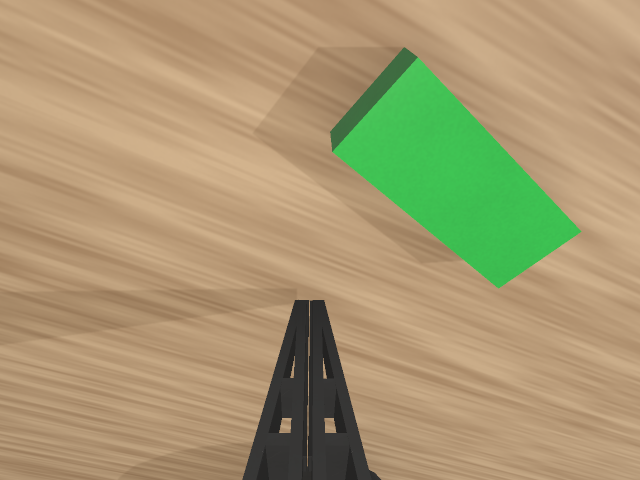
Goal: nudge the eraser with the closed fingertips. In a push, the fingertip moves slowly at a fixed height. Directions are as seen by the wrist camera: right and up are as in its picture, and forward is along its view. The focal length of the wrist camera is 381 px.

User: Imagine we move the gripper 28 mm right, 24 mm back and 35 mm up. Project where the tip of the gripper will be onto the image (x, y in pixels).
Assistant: (429, 167)

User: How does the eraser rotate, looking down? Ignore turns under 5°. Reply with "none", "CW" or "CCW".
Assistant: CW

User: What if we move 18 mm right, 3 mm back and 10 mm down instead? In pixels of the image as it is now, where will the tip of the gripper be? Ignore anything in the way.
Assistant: (374, 345)

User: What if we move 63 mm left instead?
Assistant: (90, 307)
